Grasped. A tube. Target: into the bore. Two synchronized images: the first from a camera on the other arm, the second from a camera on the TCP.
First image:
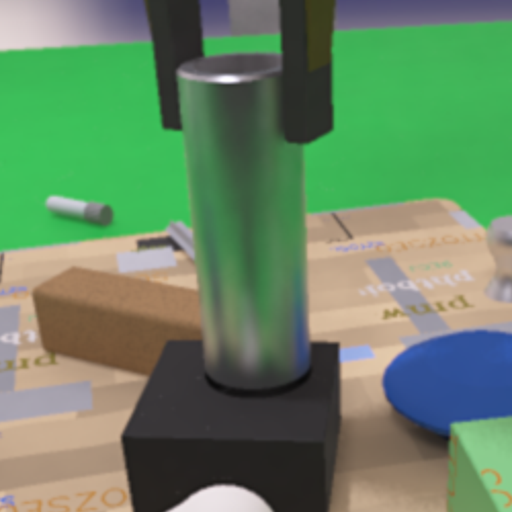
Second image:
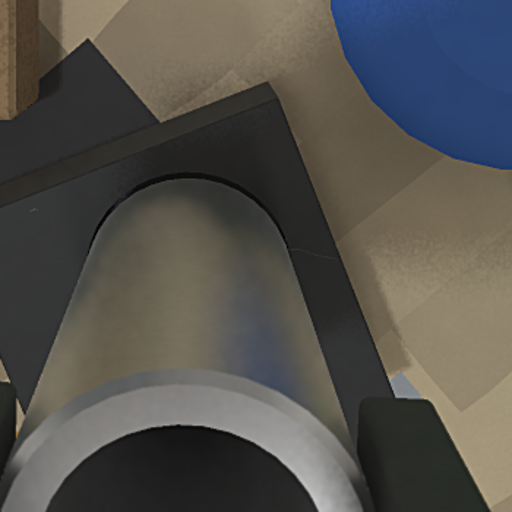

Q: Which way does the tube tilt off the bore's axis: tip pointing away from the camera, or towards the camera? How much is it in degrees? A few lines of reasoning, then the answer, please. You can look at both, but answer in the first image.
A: Tip at (257,362)
50 mm back along its center line: (248,216)
If it were straight, that would be at (247,216)
The difference has a component of 0.2 px towards the camera
At about 1.11 px/mm, that's 0.2 / 1.11 = 0.2 mm
Its back end leans asin(0.2 / 50) = 0° that way
Answer: 0°

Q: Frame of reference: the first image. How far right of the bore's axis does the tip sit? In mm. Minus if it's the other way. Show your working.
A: Tip at (257,362), bore at (258,371)
Gap along the axis ≈ 3.4 mm
Pushed straight in, it lands at (258,371)
Its miss has a component of 0.0 px right
Scale that way ≈ 3.01 px/mm
Offset = 0.0 / 3.01 = 0.0 mm
Answer: 0.0

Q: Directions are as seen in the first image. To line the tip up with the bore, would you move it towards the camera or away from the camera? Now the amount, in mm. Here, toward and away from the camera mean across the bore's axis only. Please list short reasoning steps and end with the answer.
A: The first image: tip at (257,362), bore at (258,371)
The second image: tip at (188,279), bore at (188,274)
Let g be the gap along the axis, d the offset away from the first image's camera, and s the offset to the right in the first image
s ≈ 0.0 mm
In the first image it looks 2.9 mm out along the axis: 0.88 g + 0.47 d = 2.9
In the second image it looks 1.0 mm out along the axis: 0.26 g - 0.8 d - 0.55 s = 1.0
Solving: g = 3.4 mm, d = -0.2 mm
Answer: Away, 0.2 mm
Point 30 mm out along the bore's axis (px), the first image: (252,288)
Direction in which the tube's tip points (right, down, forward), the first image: [0.05, 0.85, 0.52]
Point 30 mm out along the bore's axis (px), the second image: (186,327)
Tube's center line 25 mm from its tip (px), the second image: (187,324)
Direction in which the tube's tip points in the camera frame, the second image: [0.02, -0.10, 1.00]
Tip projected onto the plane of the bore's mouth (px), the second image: (189,274)
